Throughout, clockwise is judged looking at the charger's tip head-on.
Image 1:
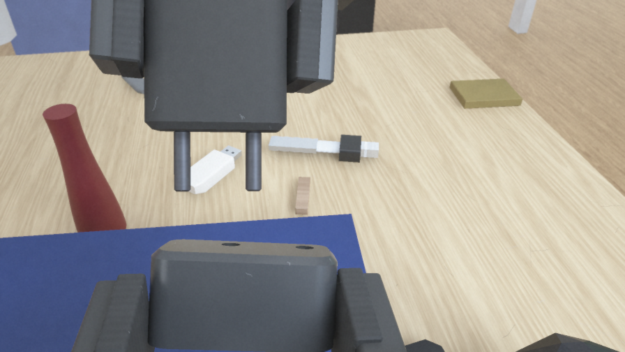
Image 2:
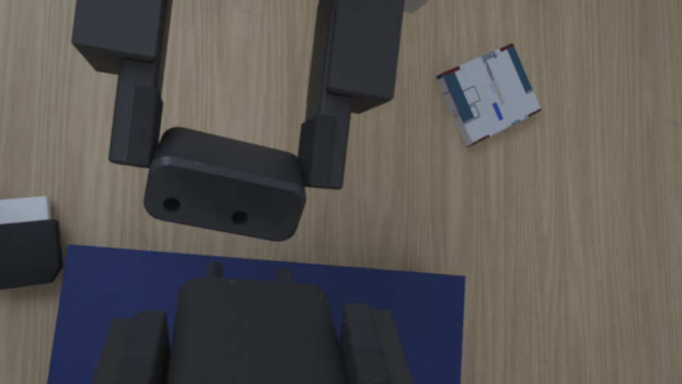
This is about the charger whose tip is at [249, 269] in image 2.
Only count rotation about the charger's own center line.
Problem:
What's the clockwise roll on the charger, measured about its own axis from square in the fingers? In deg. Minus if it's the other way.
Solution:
-9
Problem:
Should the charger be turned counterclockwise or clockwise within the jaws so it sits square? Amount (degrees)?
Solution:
Clockwise, 9 degrees
